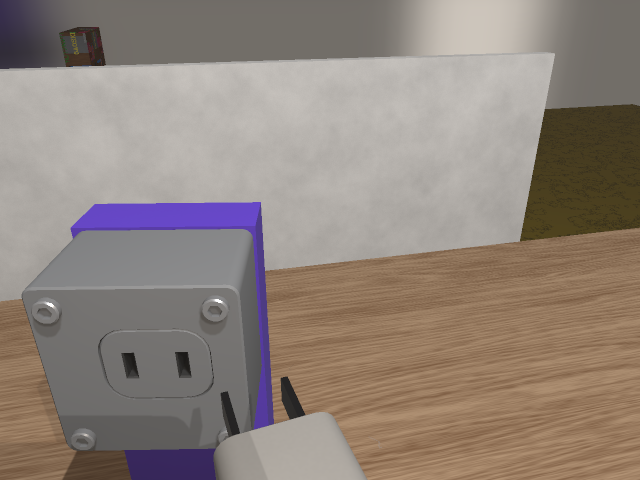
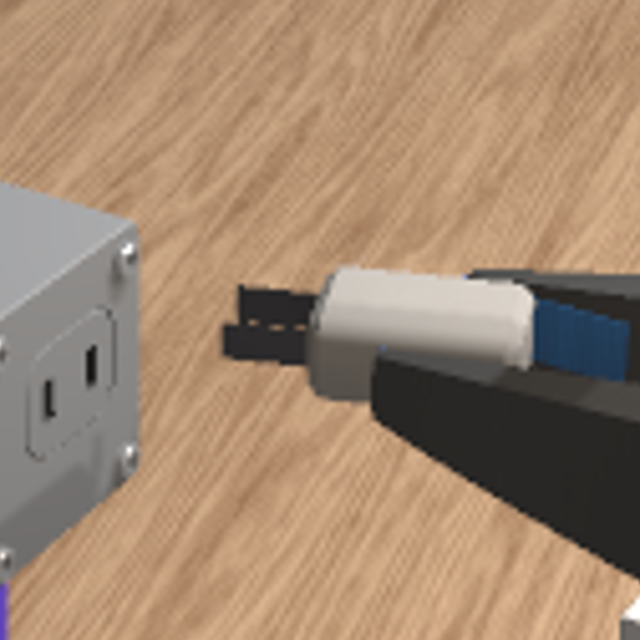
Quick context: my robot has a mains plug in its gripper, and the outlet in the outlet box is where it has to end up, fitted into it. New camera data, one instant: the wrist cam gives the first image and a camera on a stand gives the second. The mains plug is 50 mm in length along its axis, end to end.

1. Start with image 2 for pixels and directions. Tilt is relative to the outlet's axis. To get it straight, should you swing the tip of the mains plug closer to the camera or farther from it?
farther
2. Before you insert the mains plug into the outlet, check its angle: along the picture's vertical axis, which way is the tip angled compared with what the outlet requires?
Down
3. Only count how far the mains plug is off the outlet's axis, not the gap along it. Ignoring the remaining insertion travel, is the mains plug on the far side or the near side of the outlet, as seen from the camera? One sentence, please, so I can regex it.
It is on the far side.
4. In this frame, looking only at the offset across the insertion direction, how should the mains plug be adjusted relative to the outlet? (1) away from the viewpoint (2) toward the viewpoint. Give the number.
2
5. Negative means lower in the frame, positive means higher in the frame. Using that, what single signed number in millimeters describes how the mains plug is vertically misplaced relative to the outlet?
+18.1 mm
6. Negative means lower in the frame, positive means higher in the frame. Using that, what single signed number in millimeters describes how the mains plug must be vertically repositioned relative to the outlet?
-18.1 mm
